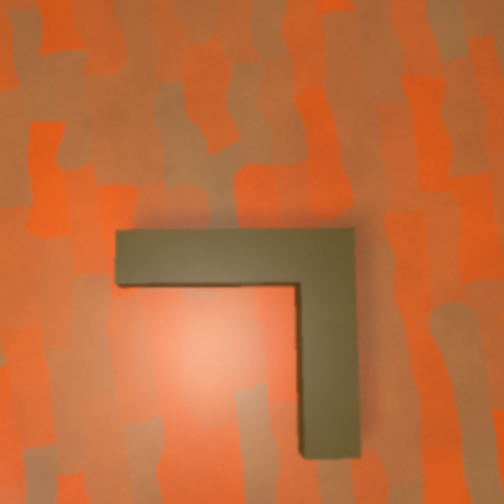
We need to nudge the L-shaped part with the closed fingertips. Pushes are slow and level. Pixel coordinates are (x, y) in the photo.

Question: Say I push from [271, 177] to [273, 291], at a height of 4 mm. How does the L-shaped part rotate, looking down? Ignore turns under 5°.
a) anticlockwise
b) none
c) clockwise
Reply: b
